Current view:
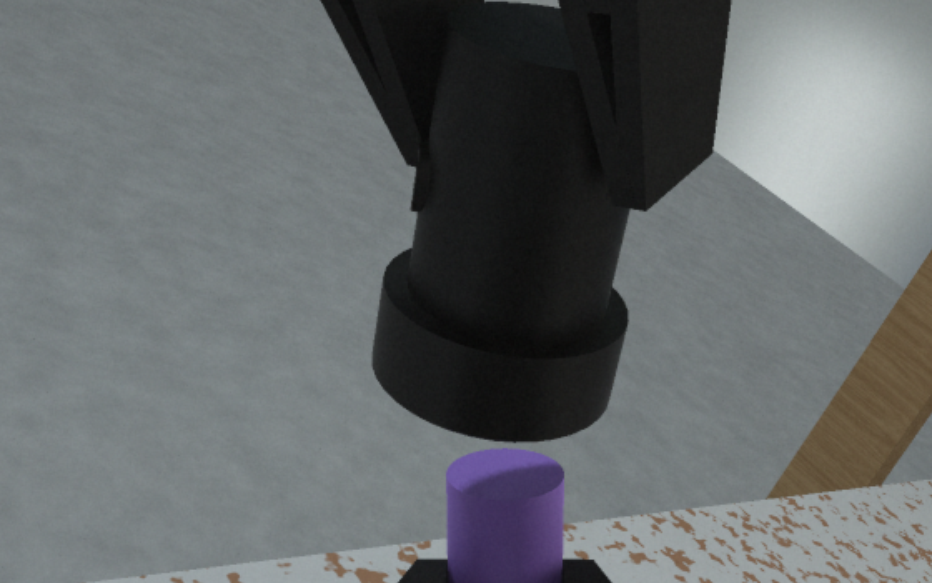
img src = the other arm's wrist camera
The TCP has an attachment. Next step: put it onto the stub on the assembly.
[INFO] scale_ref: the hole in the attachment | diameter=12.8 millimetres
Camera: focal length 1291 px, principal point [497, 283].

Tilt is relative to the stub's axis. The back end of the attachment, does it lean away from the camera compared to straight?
No

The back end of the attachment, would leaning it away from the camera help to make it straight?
Yes

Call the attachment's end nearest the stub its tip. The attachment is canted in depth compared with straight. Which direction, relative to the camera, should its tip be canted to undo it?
Toward the camera

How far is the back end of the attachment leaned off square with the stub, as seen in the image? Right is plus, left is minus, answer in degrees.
10°

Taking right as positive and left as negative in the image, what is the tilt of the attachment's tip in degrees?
-10°

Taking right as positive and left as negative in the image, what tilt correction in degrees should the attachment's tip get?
10°

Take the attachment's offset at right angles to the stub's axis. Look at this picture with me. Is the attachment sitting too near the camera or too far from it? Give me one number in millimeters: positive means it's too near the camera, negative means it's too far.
+5.4 mm

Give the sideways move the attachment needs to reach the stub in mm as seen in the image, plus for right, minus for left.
+1.4 mm

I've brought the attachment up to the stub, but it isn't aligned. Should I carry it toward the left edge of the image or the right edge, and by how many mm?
The right edge, 1.4 mm
